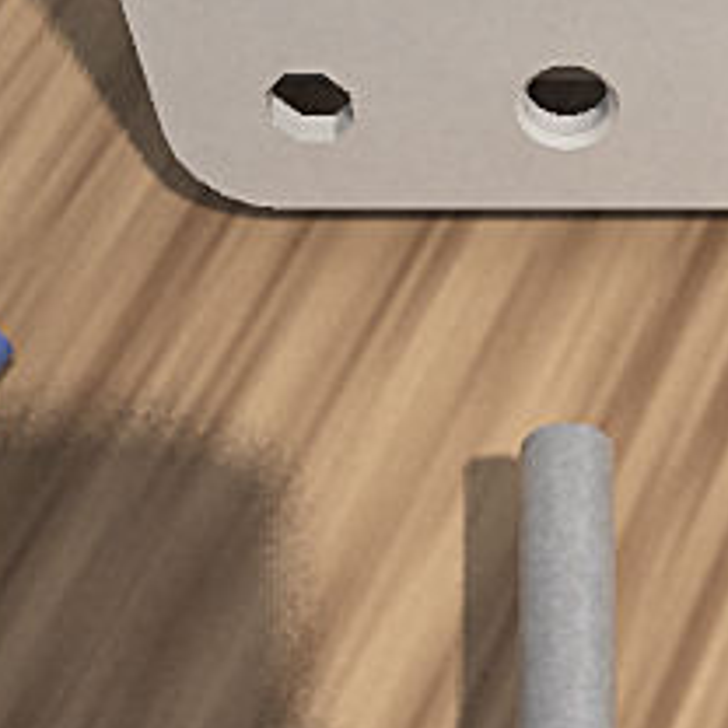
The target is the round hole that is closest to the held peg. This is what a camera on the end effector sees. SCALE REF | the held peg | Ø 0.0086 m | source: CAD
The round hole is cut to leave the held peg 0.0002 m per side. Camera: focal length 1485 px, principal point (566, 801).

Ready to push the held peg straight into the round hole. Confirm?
Yes. It's lined up and straight, so guide it straight in.

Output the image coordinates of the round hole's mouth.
(567, 108)

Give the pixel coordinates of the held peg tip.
(566, 451)

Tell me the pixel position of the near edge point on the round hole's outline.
(567, 71)

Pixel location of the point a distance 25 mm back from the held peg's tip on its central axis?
(566, 698)

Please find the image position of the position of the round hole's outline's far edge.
(567, 142)

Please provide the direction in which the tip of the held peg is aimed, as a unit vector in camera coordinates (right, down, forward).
[0.00, -0.93, 0.37]

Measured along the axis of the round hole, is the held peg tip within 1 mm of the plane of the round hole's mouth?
no

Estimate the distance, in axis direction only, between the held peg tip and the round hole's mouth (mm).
41.5 mm

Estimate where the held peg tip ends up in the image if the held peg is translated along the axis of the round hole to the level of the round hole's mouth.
(566, 107)

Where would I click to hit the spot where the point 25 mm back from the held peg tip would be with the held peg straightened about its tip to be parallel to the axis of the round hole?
(566, 698)
